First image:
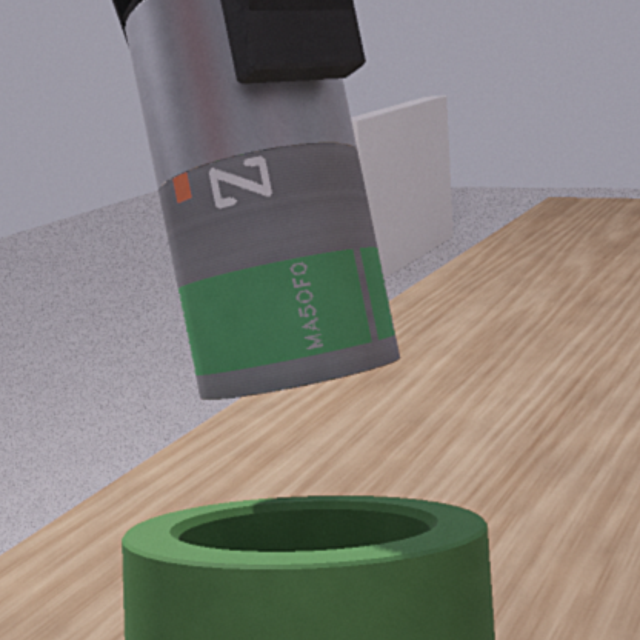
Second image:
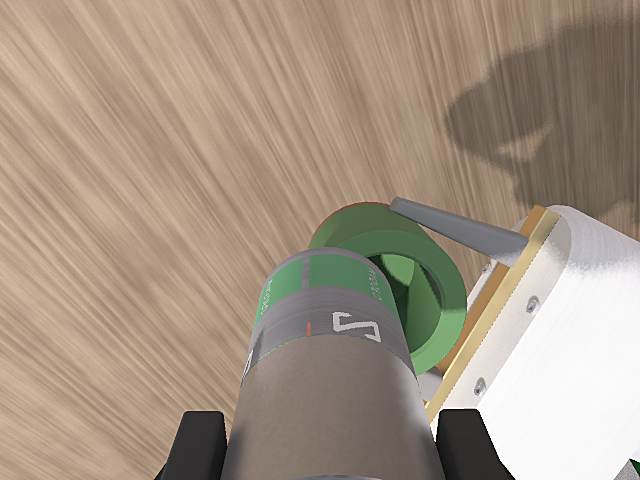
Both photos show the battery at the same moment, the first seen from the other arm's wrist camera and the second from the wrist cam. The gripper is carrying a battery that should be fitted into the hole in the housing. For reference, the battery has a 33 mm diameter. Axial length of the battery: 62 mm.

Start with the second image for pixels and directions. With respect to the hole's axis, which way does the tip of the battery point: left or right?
right
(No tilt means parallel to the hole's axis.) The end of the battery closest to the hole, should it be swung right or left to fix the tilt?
It should be swung left.
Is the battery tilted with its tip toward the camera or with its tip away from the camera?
It's tilted 10° with its tip toward the camera.
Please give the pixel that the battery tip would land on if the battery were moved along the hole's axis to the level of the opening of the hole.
(324, 280)
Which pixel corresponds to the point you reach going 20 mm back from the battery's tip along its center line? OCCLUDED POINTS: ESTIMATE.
(328, 359)
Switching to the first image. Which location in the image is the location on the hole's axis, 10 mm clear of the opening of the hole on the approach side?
(299, 447)
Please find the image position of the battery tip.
(300, 379)
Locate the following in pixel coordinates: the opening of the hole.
(303, 522)
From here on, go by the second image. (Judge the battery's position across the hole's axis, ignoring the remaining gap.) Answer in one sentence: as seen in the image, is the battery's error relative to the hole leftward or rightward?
Its error is leftward.
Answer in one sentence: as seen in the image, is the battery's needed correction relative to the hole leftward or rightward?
Its needed correction is rightward.
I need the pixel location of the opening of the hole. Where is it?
(385, 310)
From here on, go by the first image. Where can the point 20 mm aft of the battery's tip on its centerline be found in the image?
(275, 258)
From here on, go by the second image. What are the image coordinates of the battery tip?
(326, 306)
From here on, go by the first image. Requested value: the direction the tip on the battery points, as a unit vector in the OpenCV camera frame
[0.20, 0.98, -0.01]
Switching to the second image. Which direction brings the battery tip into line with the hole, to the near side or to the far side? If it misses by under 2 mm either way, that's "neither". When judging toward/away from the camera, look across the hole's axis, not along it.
far side
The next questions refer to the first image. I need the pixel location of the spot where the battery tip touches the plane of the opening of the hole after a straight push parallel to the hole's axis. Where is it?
(306, 499)
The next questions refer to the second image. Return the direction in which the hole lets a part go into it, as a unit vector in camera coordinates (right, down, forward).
[0.00, -0.25, 0.97]
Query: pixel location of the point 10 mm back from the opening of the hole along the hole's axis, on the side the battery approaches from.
(390, 325)
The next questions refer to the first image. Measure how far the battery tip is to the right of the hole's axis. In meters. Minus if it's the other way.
+0.0006
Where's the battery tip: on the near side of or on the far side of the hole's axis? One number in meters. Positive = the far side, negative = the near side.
+0.0199
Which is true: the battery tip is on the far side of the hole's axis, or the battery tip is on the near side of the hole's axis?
far side
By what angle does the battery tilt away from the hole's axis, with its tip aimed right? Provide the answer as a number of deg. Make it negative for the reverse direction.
+9
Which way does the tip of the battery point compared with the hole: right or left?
Right
